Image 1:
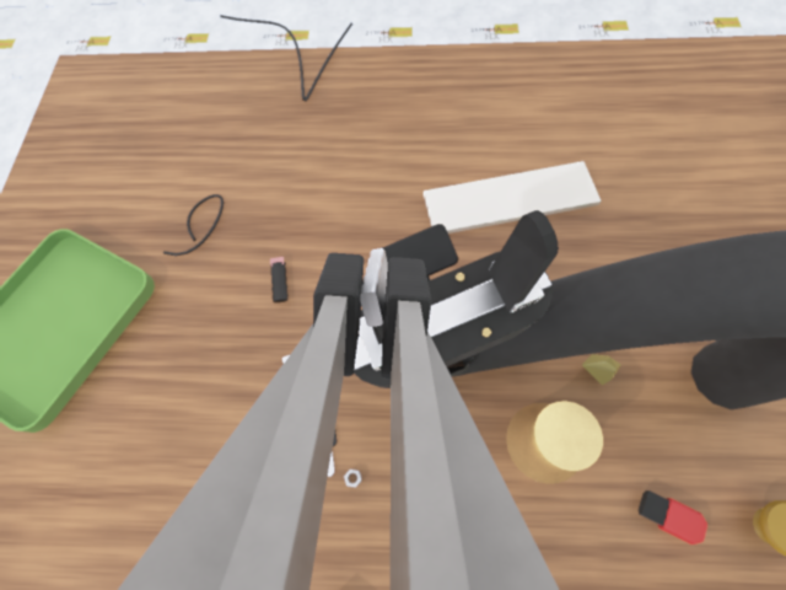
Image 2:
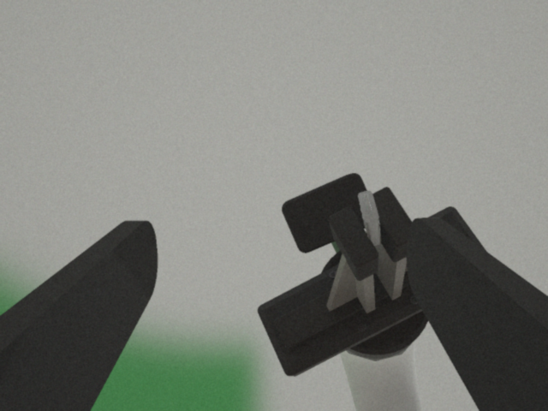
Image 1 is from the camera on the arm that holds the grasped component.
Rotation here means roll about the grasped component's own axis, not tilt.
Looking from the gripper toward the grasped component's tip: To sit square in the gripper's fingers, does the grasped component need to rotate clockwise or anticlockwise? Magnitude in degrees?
16° clockwise

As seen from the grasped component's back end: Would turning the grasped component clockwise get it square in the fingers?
Yes

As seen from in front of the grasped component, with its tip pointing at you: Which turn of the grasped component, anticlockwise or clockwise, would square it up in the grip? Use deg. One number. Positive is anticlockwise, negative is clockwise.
16

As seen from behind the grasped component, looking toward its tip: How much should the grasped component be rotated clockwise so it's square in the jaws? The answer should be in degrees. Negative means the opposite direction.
16
